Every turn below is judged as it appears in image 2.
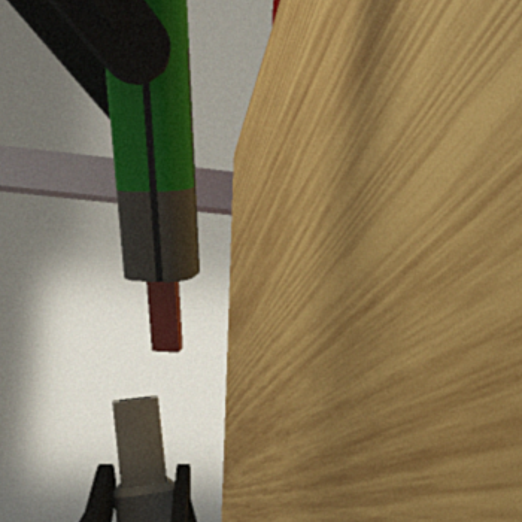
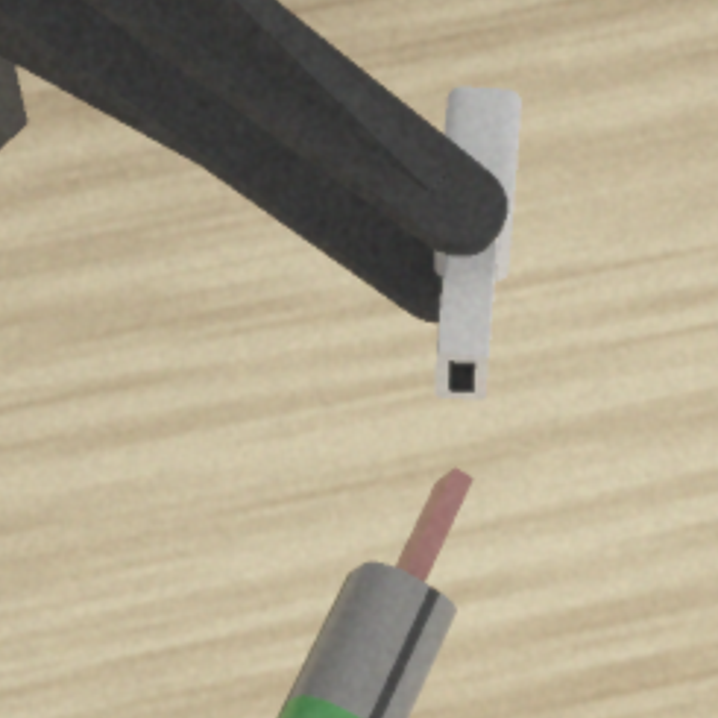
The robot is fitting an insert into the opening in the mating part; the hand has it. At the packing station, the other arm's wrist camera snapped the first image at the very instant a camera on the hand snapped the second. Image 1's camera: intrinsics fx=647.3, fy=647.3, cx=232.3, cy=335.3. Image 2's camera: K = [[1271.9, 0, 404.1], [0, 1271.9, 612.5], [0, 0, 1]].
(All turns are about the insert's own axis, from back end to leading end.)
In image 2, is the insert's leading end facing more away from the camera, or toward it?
away
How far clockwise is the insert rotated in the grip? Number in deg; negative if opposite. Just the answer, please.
+24
